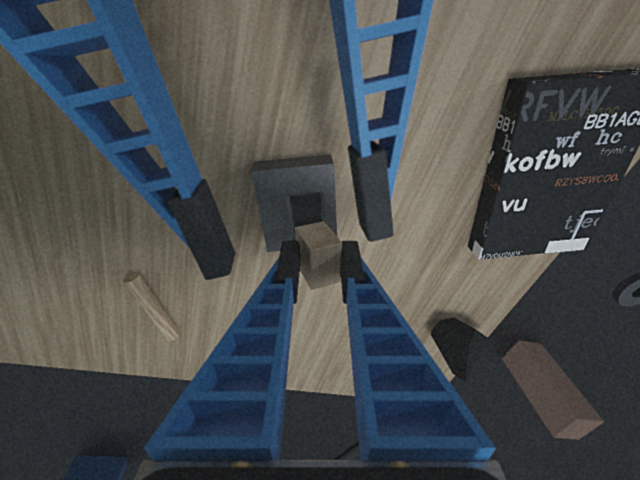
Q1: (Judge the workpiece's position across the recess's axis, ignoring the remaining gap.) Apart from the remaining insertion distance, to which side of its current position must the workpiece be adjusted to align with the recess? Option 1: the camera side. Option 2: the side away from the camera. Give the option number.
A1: 1

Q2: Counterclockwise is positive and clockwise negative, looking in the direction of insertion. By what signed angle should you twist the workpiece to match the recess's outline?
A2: +4°

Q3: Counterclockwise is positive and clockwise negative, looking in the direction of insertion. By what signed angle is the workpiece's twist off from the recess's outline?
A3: -4°

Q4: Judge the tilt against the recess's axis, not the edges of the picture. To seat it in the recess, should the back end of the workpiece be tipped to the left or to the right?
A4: left
